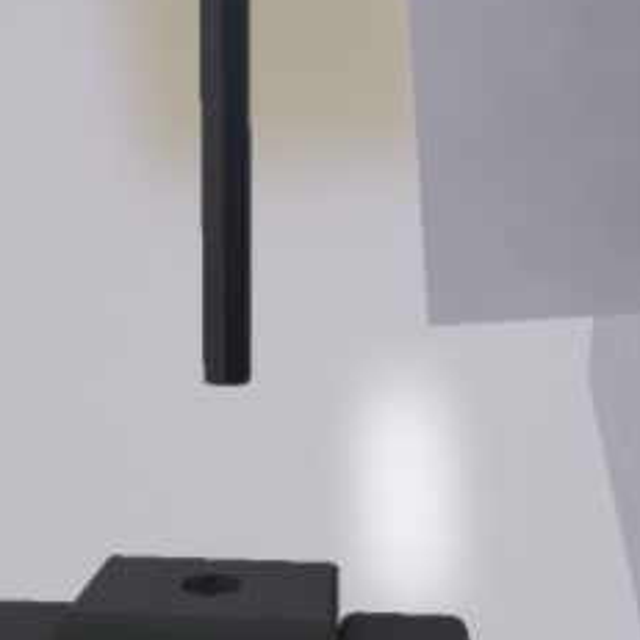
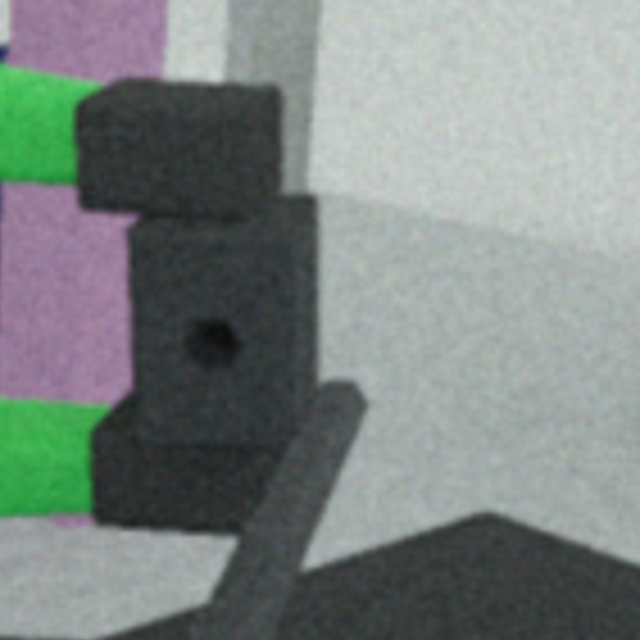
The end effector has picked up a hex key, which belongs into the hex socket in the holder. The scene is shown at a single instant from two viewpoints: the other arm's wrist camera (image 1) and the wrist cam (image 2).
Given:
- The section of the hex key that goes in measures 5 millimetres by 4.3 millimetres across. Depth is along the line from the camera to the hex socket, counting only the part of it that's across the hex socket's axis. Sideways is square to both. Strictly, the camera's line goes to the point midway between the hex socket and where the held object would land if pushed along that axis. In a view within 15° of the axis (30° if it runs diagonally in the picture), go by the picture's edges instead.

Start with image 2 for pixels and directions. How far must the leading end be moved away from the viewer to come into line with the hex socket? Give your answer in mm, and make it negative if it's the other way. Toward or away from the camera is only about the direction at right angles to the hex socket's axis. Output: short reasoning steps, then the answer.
Image 2: leading end at (340, 402), hex socket at (211, 344)
Image 1: leading end at (228, 383), hex socket at (211, 584)
Let g be the gap along the axis, d the offset away from image 2's camera, and s the offset to the right in image 2
s ≈ 12.1 mm
In image 2 it looks -1.7 mm out along the axis: 0.39 g + 0.92 d - 0.09 s = -1.7
In image 1 it looks 18.5 mm out along the axis: 0.94 g - 0.19 d + 0.27 s = 18.5
Solving: g = 14.8 mm, d = -6.9 mm
Final answer: 6.9
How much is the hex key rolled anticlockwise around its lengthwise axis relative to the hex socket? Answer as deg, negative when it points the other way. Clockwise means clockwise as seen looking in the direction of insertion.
0
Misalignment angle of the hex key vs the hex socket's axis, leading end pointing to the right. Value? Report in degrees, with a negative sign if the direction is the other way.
1
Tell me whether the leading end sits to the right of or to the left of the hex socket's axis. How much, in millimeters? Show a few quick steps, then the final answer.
Leading end at (340, 402), hex socket at (211, 344)
Gap along the axis ≈ 14.7 mm
Pushed straight in, it lands at (363, 344)
Its miss has a component of 133.8 px to the right
Scale that way ≈ 11.03 px/mm
Offset = 133.8 / 11.03 = 12.1 mm
Final answer: Right, 12.1 mm
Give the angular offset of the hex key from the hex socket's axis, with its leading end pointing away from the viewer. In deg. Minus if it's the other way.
0
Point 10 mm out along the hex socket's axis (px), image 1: (212, 465)
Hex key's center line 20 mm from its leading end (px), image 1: (226, 167)
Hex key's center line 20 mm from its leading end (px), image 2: (294, 499)
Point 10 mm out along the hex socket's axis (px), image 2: (185, 383)
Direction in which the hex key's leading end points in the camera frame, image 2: [0.01, -0.26, 0.97]
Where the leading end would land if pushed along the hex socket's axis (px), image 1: (226, 534)
